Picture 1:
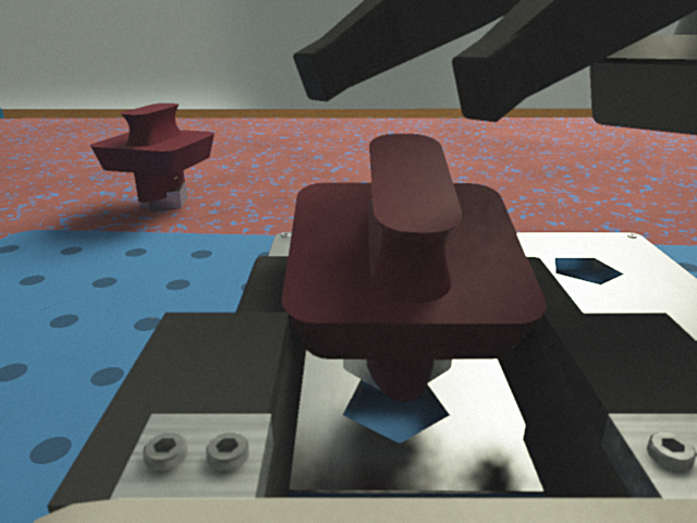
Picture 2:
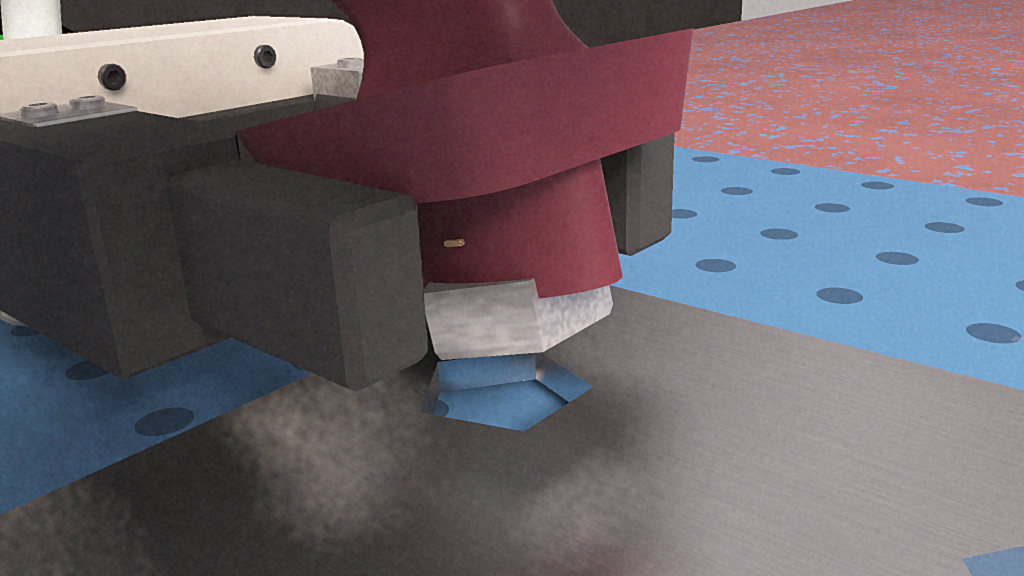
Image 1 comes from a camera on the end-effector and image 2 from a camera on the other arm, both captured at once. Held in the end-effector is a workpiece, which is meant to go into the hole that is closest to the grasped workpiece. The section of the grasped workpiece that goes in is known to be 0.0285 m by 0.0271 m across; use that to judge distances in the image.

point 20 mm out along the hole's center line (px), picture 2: [496, 273]
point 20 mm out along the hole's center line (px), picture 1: [398, 340]
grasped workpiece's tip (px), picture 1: [395, 358]
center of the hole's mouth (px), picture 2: [502, 386]
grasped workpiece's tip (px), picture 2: [520, 330]
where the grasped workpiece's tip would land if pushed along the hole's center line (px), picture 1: [394, 392]
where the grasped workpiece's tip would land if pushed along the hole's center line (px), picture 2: [523, 394]
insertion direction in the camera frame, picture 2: [0.04, 0.93, 0.36]

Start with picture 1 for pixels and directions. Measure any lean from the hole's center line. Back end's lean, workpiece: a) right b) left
a

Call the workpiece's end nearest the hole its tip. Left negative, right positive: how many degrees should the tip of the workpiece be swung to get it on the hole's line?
2°

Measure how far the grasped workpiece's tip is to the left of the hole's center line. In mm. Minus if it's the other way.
0.4

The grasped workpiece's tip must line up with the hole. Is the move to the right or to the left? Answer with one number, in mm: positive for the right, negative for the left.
0.4

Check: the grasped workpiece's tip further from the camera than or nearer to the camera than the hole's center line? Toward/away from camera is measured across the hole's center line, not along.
further

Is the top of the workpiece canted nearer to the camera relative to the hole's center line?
yes
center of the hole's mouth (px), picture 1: [395, 403]

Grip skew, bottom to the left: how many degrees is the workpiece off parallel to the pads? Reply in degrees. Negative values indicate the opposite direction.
0

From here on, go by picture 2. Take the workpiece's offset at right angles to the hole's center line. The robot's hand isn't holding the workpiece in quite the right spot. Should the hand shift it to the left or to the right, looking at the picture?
It should shift it to the left.

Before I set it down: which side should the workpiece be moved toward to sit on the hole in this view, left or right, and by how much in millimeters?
Left, 3.4 millimeters
